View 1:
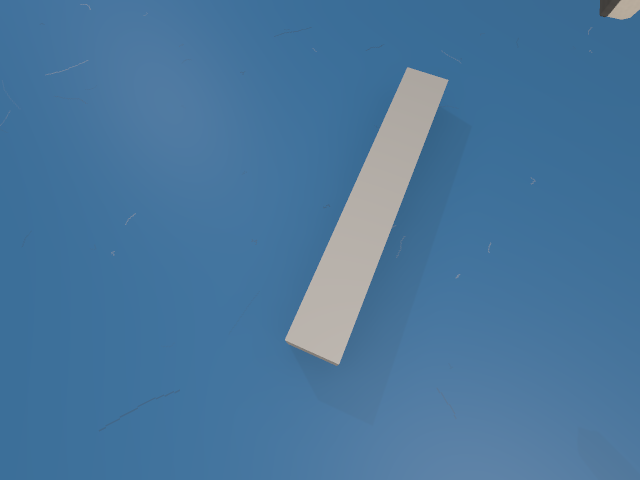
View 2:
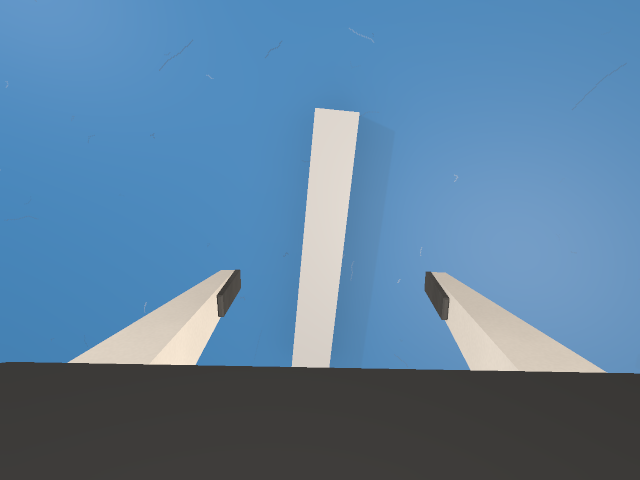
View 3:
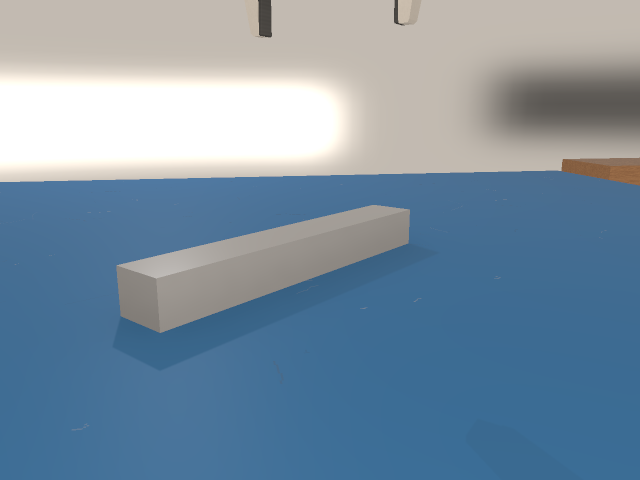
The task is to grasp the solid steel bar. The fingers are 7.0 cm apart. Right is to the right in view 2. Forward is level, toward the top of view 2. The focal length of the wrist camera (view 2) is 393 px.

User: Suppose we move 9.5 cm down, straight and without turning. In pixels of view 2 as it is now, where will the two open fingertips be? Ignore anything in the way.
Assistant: [275, 223] and [389, 224]

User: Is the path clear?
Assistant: Yes

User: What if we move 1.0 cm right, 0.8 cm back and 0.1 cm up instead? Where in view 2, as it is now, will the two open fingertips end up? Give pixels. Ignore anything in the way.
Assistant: [266, 299] and [449, 302]

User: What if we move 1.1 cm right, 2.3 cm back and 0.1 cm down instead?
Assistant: [272, 331] and [449, 334]

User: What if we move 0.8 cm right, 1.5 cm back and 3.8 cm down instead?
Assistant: [276, 280] and [420, 281]

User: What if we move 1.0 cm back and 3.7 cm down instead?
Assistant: [259, 269] and [405, 271]
